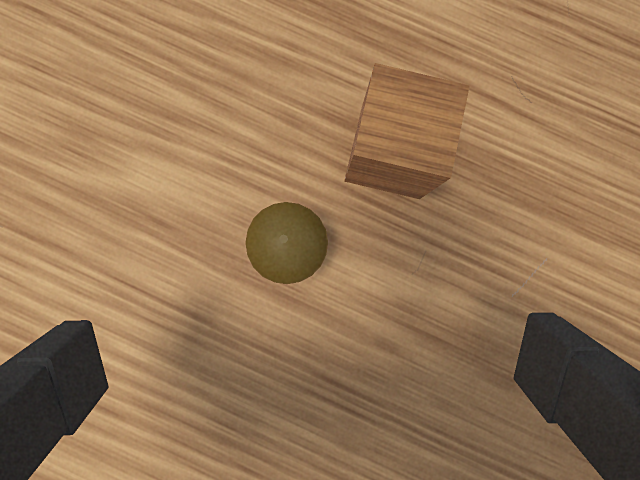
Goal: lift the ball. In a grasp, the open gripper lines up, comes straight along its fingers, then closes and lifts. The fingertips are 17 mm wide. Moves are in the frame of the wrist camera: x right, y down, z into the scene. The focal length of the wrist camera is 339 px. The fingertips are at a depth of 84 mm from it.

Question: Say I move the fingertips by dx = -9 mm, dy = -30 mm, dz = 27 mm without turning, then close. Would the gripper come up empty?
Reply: Yes.

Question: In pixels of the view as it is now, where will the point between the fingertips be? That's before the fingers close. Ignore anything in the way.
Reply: (289, 233)
